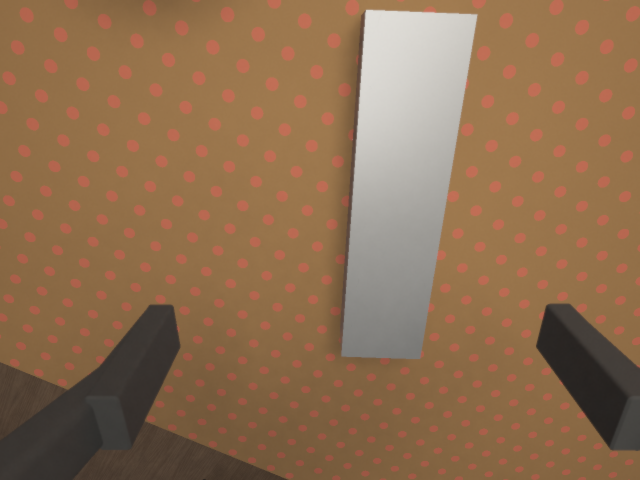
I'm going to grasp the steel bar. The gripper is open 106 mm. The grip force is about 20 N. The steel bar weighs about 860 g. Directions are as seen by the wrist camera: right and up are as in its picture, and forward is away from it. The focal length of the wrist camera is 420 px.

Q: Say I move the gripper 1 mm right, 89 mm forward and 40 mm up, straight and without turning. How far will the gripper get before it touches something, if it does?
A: About 80 mm

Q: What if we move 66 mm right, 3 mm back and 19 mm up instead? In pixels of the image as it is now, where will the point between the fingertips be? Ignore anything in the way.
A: [588, 263]

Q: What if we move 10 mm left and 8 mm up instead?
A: [323, 300]
